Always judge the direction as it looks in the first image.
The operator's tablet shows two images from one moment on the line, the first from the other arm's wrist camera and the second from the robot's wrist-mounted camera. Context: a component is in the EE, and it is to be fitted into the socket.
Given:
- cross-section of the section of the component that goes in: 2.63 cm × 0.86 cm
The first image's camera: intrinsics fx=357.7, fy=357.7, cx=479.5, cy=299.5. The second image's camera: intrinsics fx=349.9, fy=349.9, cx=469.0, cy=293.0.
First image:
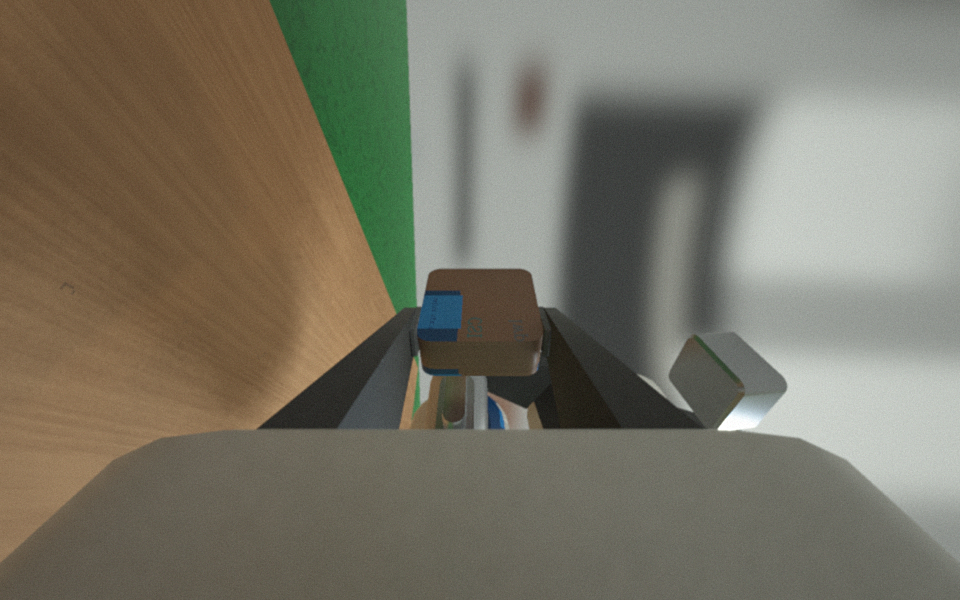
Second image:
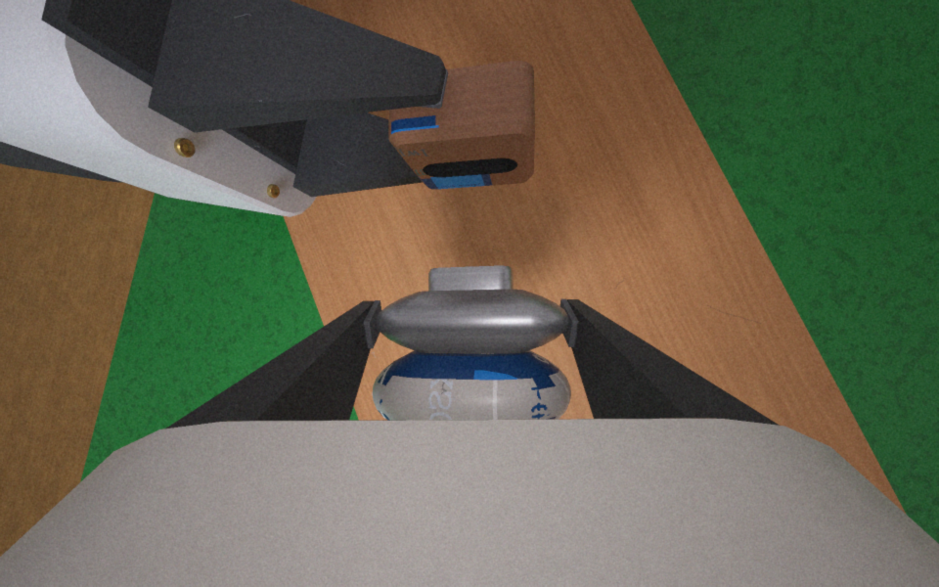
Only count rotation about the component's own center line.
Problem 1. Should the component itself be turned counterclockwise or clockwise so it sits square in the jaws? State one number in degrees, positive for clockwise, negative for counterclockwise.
-9
